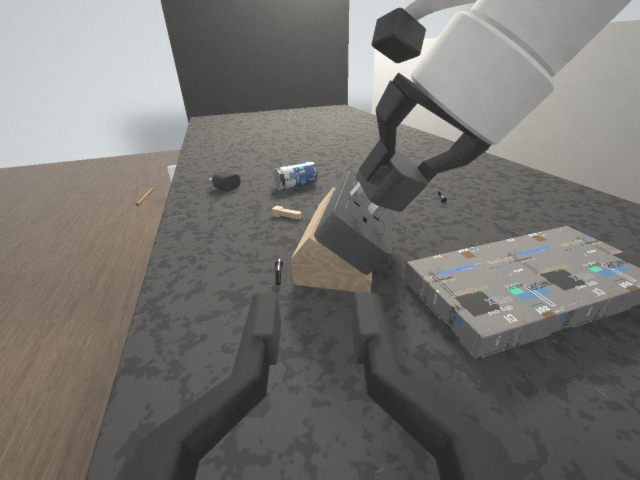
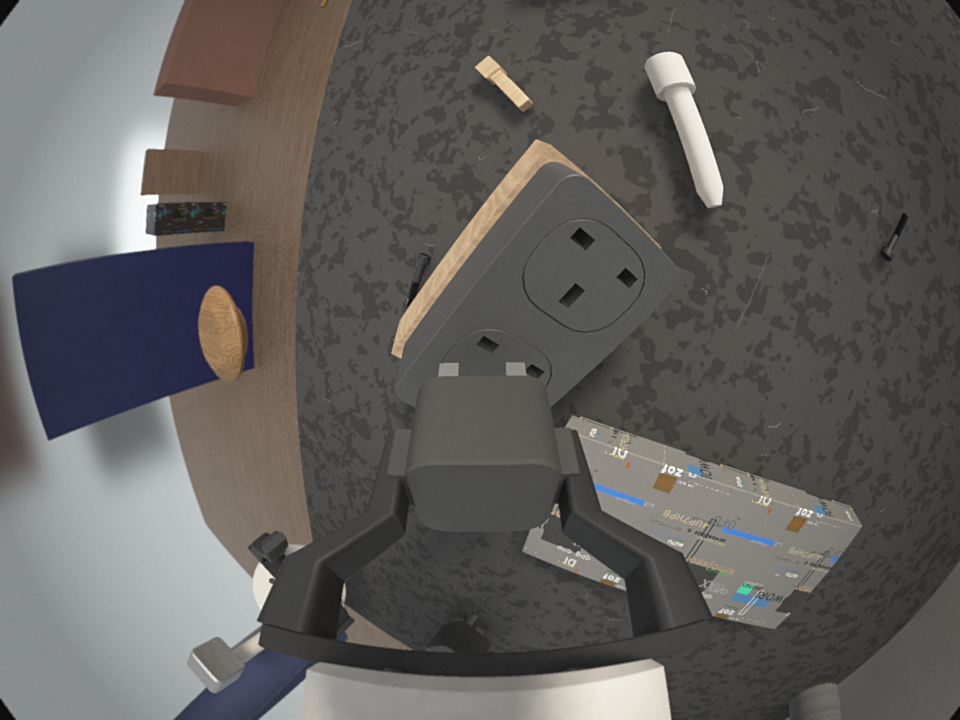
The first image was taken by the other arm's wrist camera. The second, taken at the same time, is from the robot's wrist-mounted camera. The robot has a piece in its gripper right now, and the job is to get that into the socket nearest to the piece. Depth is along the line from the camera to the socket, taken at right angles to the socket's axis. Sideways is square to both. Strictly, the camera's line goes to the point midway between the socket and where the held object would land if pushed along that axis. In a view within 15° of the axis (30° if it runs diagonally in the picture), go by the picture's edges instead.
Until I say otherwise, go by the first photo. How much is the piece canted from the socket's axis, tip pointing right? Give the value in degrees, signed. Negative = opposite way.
1
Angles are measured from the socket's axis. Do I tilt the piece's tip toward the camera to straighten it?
Yes.
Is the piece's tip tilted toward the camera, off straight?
No.
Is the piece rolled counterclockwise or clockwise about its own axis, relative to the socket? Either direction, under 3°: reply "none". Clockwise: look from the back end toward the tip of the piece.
Counterclockwise
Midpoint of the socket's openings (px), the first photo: [365, 216]
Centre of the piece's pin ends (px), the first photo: [366, 205]
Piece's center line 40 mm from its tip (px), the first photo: [398, 169]
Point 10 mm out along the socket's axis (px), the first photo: [373, 208]
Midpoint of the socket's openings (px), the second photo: [496, 375]
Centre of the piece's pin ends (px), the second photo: [482, 387]
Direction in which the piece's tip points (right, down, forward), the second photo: [-0.01, -0.63, 0.77]
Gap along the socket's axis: 8.8 mm
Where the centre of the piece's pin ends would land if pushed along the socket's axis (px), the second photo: [481, 371]
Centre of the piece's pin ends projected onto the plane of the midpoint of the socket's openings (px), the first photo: [360, 213]
